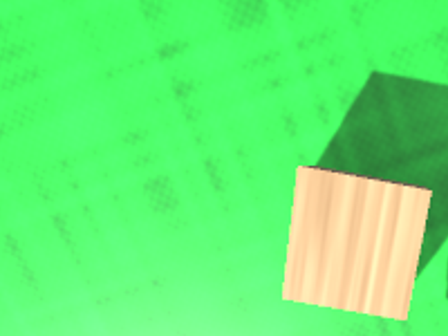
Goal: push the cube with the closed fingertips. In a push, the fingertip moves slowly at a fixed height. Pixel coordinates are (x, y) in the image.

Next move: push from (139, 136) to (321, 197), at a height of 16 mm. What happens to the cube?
It slides, and turns clockwise by about 15° (seen from above).
